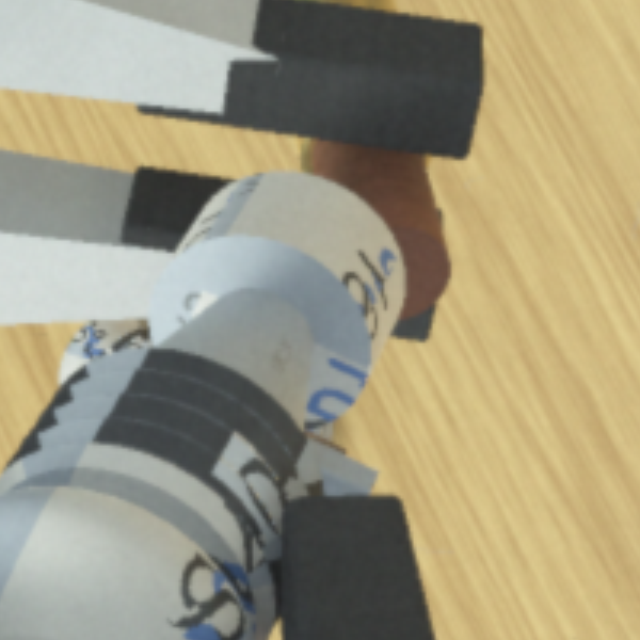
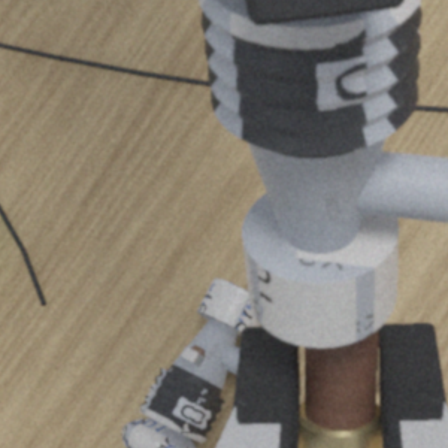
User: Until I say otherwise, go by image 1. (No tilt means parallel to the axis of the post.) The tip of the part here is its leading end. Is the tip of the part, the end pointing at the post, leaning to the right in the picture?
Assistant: Yes
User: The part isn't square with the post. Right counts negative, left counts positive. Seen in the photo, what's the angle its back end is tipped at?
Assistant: 20°
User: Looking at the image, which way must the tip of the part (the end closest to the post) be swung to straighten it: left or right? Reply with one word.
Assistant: left
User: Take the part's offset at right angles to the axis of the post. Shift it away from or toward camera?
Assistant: Away
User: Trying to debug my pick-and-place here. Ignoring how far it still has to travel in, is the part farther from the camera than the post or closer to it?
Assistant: Closer
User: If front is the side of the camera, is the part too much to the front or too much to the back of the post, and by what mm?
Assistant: Too much to the front, 6.2 mm.
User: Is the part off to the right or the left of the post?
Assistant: It's off to the left.
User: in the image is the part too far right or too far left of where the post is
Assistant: too far left
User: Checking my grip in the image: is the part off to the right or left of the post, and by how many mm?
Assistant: Left, 9.3 mm
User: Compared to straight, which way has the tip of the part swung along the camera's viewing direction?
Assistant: Away from the camera
